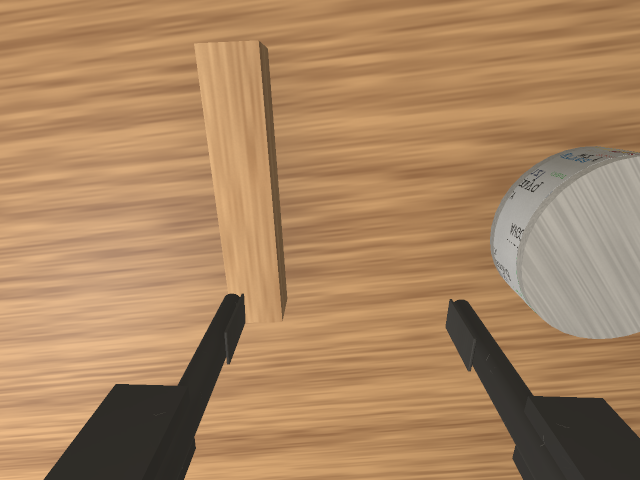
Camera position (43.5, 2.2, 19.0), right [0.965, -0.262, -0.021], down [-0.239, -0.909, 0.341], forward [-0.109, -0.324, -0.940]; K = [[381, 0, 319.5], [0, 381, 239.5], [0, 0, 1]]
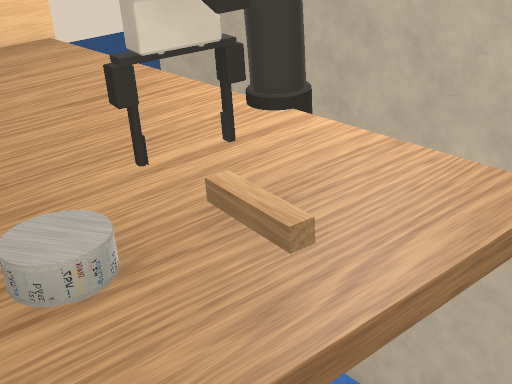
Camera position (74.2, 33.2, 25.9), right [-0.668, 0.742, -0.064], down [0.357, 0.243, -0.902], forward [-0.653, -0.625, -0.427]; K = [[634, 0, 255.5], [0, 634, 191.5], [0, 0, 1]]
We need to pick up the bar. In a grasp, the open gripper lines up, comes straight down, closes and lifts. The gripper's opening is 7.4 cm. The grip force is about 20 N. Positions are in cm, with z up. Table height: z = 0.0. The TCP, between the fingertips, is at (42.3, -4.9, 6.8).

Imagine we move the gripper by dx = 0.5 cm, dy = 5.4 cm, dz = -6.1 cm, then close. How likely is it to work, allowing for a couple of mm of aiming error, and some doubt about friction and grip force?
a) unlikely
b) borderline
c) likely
a

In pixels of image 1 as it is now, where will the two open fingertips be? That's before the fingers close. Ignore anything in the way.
(245, 140) and (402, 143)

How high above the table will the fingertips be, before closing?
0.7 cm

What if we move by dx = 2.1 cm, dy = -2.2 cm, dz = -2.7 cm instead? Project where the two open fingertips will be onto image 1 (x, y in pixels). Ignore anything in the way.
(317, 308) and (484, 312)

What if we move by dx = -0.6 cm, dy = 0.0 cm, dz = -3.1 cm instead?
(246, 275) and (413, 279)

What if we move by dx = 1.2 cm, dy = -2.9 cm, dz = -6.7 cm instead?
(307, 285) and (441, 289)

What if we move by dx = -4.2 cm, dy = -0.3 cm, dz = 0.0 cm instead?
(143, 338) and (336, 344)

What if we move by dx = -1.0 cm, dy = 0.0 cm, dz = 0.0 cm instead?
(219, 313) and (420, 319)

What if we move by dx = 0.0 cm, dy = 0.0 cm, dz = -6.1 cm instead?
(269, 248) and (412, 251)

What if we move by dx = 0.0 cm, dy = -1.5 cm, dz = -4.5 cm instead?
(274, 288) and (425, 292)

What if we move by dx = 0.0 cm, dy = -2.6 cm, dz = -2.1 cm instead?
(273, 333) and (442, 337)
